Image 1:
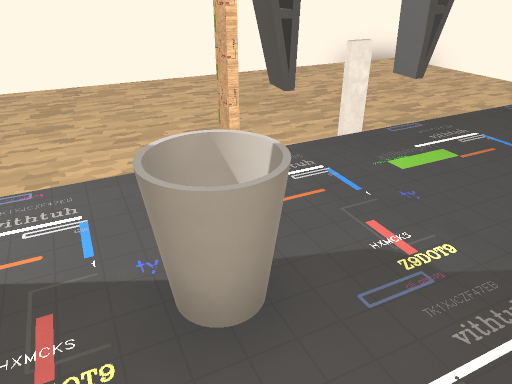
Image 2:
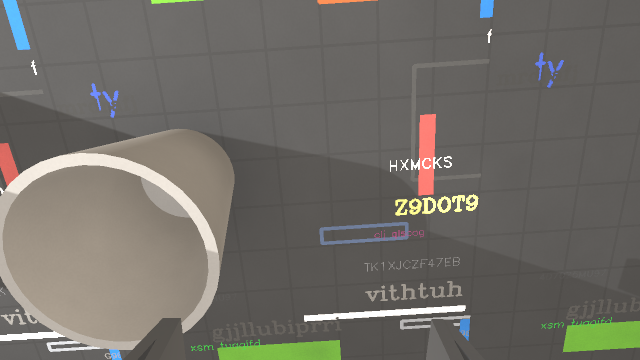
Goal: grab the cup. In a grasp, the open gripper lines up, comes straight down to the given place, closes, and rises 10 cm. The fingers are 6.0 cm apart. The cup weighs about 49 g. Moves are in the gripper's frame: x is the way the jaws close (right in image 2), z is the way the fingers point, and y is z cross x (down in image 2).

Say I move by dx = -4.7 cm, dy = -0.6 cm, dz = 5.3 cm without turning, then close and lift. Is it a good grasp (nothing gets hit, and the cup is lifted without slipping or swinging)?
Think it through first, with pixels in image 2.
Open fingertips: (97, 224) and (263, 226)
Their height above the table: 5.5 cm
Way in: clear.
The fingers overlap it by 2.4 cm from their tips.
Width at the pads: 0.5 cm
Once gripped, the pads press on it about 10° from head-on.
Weight: about 49 g
Center of mass: (157, 206), 3.0 cm horizontally from the middle of where it's gripped
The pads can hold that.
Answer: Yes.

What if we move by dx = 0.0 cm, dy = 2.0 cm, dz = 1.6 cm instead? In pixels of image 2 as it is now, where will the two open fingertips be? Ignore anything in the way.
(207, 358) and (406, 358)

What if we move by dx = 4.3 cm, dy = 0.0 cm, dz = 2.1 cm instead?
(351, 292) and (550, 293)

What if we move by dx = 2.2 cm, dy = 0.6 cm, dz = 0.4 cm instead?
(277, 350) and (505, 350)
